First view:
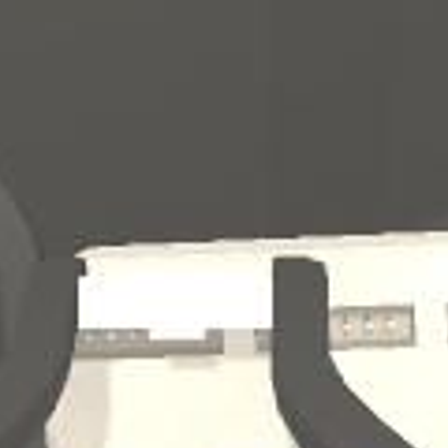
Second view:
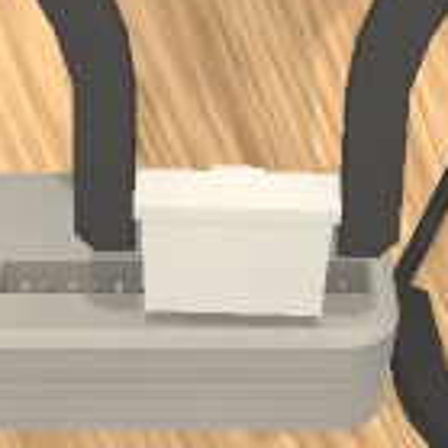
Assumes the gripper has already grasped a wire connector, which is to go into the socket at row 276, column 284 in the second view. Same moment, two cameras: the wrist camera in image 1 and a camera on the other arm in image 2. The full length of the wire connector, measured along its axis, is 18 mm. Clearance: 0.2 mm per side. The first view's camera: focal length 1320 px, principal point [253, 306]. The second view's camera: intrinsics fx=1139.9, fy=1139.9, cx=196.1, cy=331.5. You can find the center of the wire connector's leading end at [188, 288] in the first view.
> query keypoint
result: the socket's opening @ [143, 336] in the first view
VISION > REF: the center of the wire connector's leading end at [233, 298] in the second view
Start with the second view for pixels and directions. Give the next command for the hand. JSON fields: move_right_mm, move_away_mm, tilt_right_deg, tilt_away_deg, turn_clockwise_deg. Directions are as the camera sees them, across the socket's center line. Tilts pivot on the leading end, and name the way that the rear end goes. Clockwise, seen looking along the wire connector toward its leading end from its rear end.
{"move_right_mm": 6.2, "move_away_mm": 7.2, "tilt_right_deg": 0, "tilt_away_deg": 2, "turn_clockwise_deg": -2}
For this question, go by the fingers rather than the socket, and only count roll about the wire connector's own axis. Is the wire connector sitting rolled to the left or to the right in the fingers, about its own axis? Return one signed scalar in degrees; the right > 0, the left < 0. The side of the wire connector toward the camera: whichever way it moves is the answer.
0.0
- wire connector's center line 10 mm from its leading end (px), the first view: [181, 296]
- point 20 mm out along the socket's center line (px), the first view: [123, 365]
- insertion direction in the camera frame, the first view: [0.04, -0.15, 0.99]
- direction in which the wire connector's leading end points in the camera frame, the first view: [0.04, -0.11, 0.99]
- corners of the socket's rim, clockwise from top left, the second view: [200, 260], [365, 260], [370, 293], [200, 293]
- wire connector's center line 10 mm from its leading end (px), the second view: [235, 239]
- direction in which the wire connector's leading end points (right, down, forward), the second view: [0.00, 0.65, 0.76]
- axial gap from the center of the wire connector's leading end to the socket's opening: 3 mm
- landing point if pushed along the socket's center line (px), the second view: [232, 315]
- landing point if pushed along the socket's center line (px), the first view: [190, 285]
